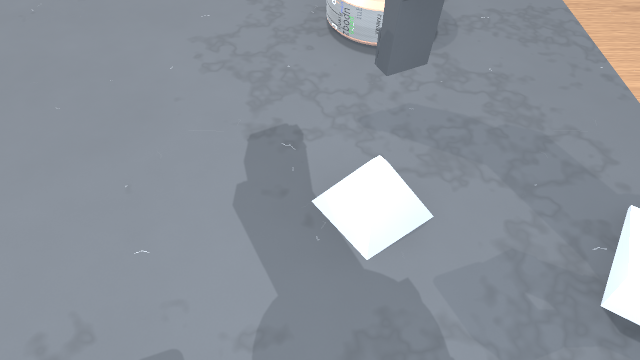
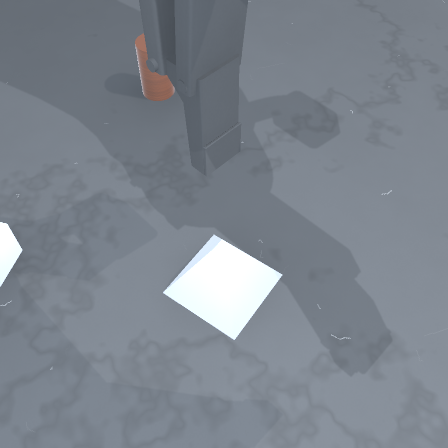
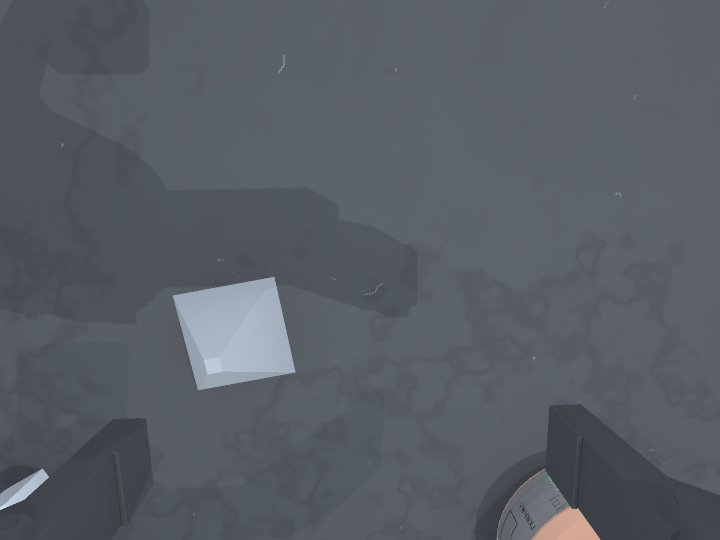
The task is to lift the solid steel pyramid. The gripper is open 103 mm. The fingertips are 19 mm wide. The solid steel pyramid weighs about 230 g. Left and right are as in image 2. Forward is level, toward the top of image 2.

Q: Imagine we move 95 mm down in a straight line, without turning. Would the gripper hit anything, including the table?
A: Yes
